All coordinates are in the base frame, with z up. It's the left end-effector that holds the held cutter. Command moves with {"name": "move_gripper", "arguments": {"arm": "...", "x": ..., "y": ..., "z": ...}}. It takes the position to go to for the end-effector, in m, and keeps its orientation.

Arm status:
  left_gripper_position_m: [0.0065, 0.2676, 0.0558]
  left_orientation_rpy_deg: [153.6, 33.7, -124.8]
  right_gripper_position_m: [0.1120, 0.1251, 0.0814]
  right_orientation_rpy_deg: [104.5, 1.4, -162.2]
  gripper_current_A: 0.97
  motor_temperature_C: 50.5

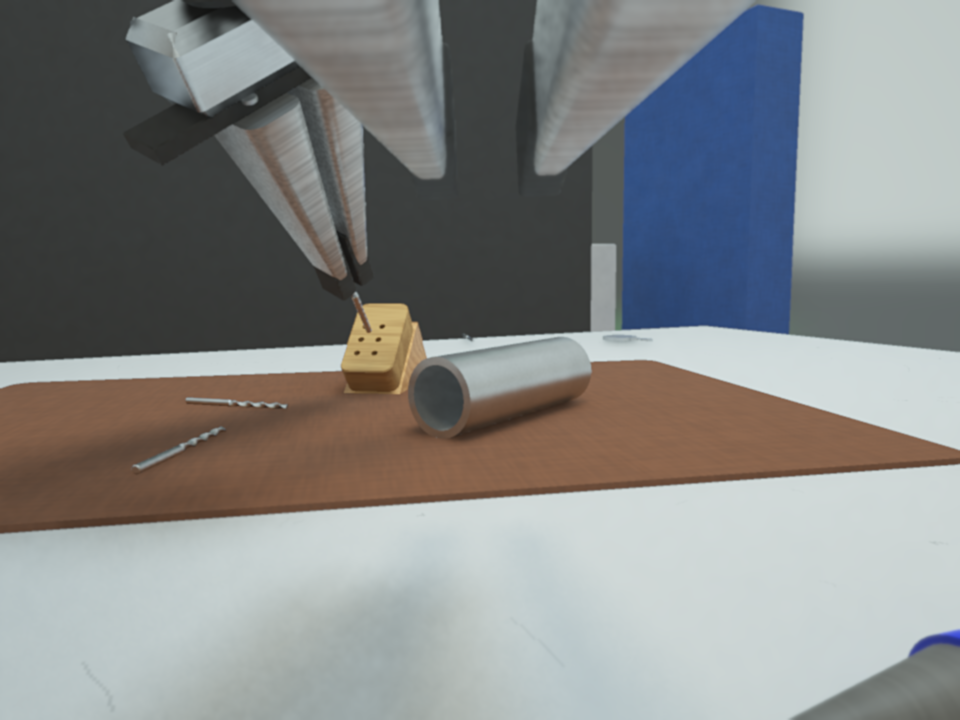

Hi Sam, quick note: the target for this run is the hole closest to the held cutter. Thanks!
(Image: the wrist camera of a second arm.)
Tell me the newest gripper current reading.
0.97 A
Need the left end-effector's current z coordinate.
0.0558 m
